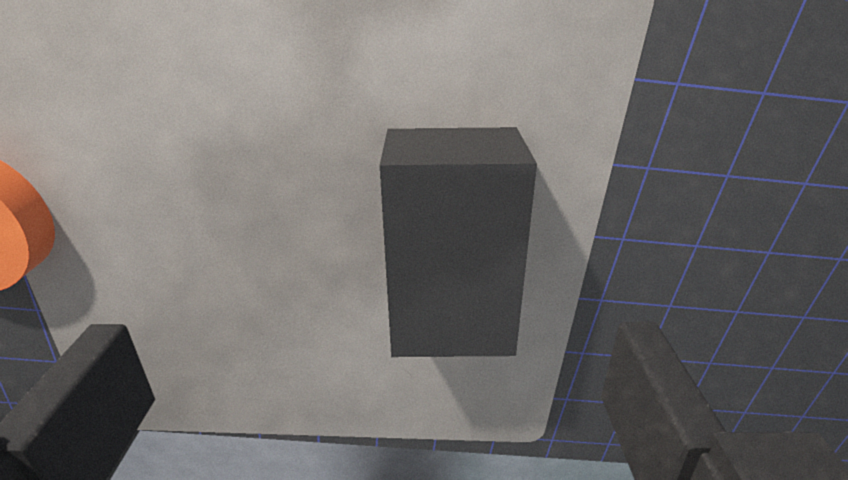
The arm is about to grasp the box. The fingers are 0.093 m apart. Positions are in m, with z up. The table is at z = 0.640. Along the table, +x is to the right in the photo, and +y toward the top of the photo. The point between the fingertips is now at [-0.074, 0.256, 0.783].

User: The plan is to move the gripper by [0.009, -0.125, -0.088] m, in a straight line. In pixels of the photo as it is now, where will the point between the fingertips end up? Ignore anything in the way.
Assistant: [422, 424]

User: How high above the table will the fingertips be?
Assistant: 0.056 m

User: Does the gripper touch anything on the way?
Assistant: No.

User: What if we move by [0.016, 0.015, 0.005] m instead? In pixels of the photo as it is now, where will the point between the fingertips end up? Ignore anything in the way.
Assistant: [462, 319]

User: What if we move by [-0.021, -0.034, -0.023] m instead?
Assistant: [311, 394]

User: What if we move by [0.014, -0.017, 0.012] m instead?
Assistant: [447, 470]

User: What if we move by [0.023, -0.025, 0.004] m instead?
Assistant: [483, 461]

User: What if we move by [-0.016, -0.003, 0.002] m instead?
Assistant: [293, 380]

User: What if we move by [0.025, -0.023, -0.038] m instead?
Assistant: [477, 328]
